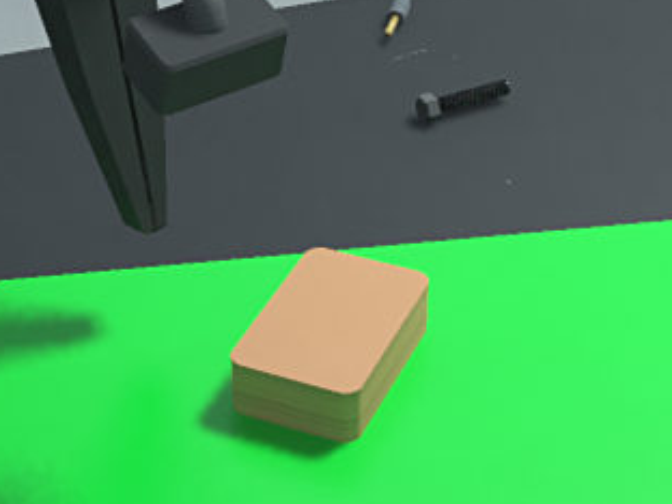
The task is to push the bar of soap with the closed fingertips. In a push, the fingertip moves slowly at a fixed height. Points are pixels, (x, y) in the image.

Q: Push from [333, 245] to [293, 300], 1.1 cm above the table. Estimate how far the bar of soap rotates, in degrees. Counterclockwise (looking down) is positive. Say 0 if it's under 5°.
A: 18
